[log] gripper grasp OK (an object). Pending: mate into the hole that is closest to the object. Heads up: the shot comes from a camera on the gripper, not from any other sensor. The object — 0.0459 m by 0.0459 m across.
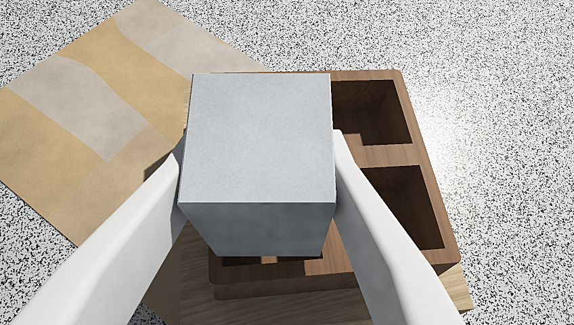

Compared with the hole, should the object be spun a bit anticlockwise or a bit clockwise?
anticlockwise

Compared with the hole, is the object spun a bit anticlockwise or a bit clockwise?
clockwise

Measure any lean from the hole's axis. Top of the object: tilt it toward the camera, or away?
Away

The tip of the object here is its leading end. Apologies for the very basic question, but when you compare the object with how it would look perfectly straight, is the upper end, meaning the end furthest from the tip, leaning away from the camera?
No

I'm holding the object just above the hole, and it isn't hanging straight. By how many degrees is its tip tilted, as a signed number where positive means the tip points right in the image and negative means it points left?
5°
